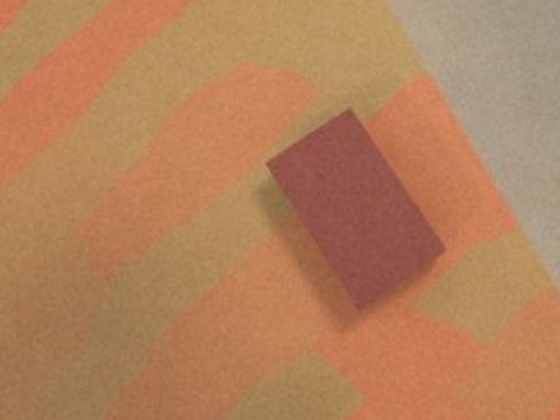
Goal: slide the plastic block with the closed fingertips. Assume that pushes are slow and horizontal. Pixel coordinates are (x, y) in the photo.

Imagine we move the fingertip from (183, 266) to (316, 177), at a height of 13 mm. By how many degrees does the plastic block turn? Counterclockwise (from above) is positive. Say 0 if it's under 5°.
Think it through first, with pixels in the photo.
In the photo, it goes mostly right.
The center of mass is at (356, 207).
The push's line passes above the center of mass.
Pushing right, above the center of mass, turns it clockwise.
Answer: -24
